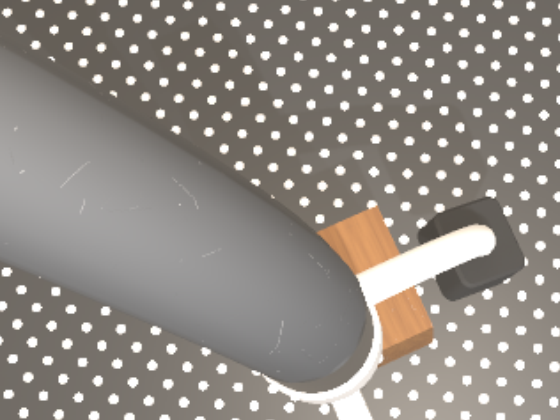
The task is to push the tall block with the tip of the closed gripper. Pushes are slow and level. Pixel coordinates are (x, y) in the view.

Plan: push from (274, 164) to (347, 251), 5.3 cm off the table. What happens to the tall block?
It slides along with almost no turn.
